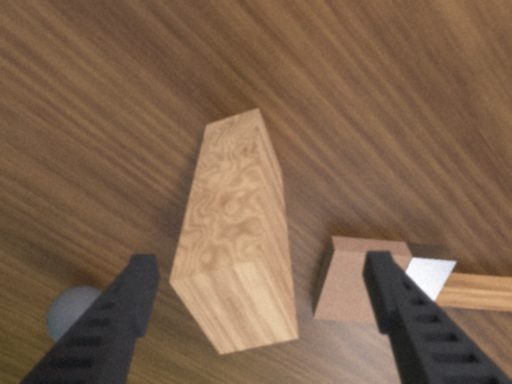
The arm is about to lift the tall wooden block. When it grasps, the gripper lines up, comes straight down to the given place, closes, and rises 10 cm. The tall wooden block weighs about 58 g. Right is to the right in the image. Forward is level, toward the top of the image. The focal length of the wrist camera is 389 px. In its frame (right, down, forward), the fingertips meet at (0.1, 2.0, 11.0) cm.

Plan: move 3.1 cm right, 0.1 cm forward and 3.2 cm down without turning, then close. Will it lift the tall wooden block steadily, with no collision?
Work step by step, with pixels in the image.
Open fingertips: (265, 196) and (432, 193)
Their height above the table: 6.2 cm
Way in: a finger hits the tall wooden block at (263, 263).
Answer: No.

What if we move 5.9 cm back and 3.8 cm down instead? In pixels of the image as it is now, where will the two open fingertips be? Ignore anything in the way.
(194, 297) and (323, 295)

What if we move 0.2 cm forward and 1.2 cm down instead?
(165, 231) and (355, 228)
